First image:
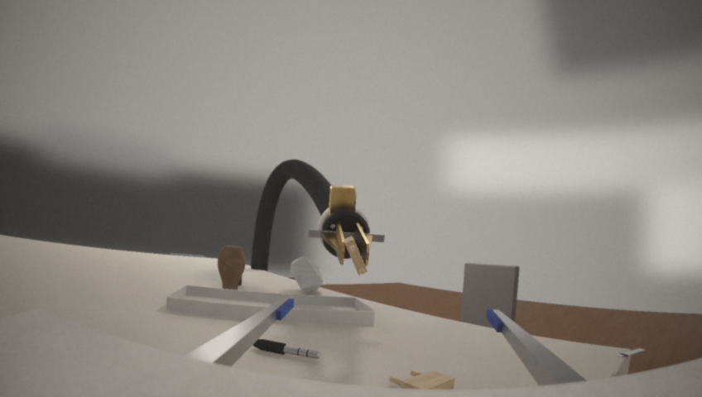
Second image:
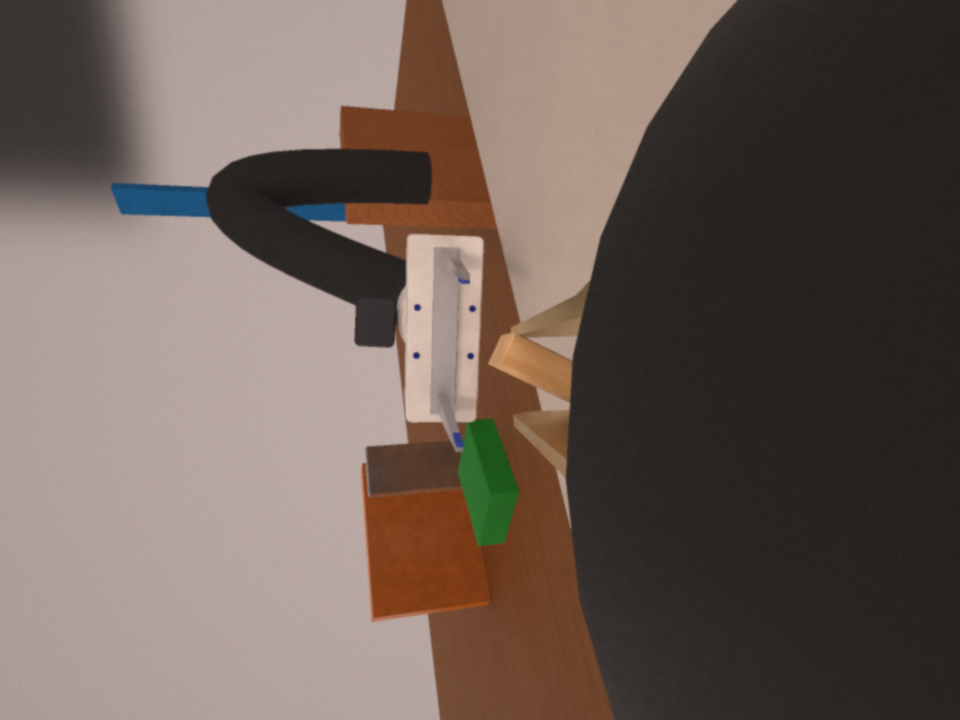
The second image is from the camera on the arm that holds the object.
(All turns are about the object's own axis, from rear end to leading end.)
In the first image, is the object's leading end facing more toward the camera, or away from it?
toward
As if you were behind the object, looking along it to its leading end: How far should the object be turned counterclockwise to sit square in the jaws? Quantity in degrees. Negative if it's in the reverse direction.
27.2
